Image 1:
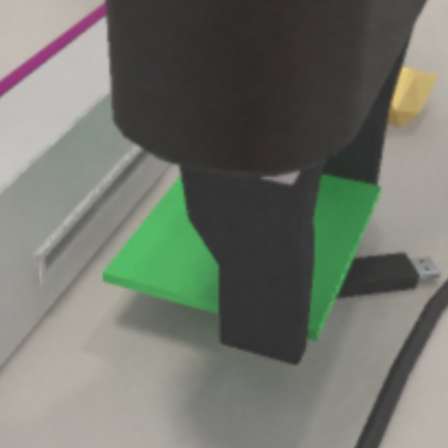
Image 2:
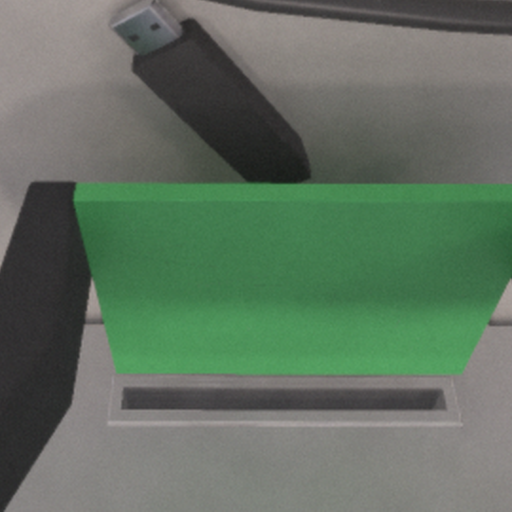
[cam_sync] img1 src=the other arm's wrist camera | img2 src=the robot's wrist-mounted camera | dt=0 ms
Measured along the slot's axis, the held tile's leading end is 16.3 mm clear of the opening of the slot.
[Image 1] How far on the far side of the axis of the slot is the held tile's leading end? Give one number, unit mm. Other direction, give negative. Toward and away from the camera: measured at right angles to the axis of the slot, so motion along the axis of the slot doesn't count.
-0.3
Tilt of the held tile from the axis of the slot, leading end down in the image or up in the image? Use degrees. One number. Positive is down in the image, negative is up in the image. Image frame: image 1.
0
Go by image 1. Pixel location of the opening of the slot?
(105, 197)
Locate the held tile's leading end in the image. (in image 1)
(156, 209)
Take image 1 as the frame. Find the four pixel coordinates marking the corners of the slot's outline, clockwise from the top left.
(153, 137), (154, 149), (46, 271), (44, 257)
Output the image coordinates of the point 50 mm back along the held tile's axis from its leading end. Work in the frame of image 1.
(330, 250)
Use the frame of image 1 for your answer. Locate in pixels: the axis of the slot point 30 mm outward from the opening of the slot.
(201, 220)
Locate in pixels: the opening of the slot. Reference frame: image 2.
(283, 398)
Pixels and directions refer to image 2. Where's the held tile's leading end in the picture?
(288, 366)
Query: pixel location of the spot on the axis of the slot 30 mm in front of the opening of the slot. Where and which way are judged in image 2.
(291, 330)
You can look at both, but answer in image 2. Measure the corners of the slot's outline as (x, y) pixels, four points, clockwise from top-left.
(123, 387), (442, 388), (447, 410), (120, 409)
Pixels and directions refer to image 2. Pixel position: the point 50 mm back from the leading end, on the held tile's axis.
(307, 216)
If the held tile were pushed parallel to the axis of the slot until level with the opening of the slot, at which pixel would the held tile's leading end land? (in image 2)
(283, 401)
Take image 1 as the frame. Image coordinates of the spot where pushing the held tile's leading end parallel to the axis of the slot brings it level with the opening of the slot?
(104, 196)
